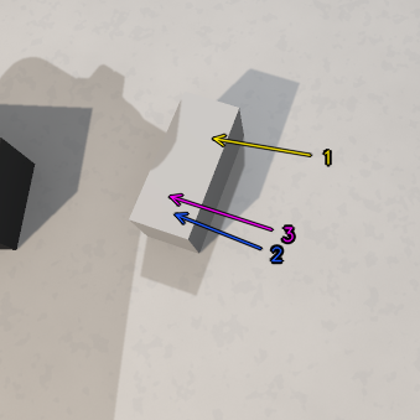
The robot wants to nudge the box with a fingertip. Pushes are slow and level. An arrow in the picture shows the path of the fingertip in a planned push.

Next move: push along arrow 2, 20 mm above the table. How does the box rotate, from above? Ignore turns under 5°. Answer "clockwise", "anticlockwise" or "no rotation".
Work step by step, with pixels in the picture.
The push goes from [260, 248] to [176, 214].
In the picture, it goes mostly left.
The center of mass is at [192, 173].
The push's line passes below the center of mass.
Pushing left, below the center of mass, turns it clockwise.
Answer: clockwise
